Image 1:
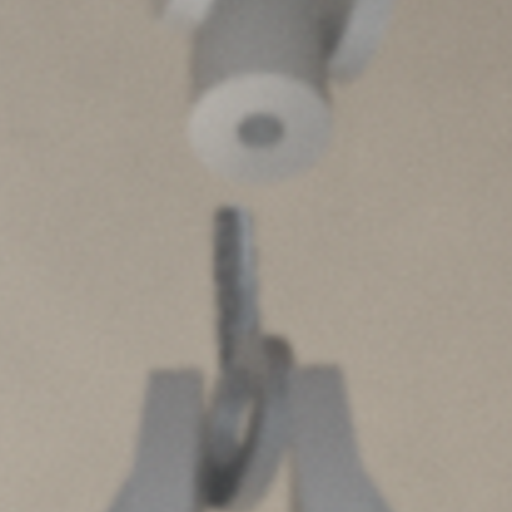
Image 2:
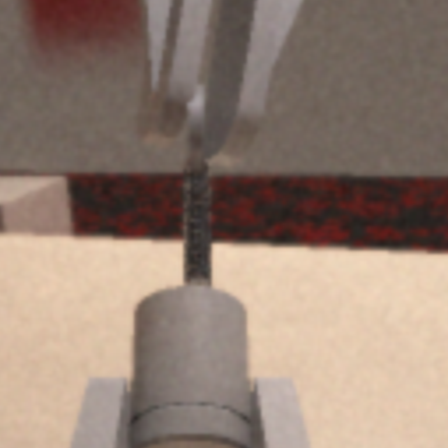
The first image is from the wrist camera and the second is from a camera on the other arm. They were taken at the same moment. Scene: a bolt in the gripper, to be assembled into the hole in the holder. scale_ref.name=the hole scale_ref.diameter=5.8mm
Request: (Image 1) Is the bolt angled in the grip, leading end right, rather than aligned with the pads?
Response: No
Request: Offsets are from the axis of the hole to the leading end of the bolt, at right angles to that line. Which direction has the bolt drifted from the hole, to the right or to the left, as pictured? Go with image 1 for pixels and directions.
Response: It has drifted to the left.
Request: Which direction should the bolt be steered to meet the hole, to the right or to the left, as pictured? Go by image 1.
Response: It should be steered to the right.
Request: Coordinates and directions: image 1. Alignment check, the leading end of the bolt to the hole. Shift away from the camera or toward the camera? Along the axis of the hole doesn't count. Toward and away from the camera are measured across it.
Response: Toward
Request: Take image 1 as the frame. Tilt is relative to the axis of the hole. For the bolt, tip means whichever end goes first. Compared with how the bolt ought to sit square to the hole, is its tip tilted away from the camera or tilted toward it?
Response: Away from the camera
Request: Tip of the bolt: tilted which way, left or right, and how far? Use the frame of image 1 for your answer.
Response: 2° to the left
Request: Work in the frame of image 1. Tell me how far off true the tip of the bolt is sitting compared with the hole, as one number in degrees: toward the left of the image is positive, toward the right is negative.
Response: 2°
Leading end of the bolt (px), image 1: (232, 218)
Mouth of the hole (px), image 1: (260, 131)
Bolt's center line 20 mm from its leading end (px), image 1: (239, 337)
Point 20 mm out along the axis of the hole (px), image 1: (264, 246)
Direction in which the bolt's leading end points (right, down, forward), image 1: [-0.04, -0.71, 0.71]
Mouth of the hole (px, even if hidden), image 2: (190, 316)
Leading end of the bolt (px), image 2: (197, 286)
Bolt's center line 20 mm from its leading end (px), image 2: (196, 190)
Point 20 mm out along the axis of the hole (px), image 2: (190, 215)
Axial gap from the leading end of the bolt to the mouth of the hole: 9.9 mm
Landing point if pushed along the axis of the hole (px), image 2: (197, 337)
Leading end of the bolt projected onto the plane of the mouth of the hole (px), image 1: (231, 164)
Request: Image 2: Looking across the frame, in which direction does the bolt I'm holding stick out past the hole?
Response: To the right.
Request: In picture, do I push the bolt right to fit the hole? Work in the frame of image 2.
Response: No
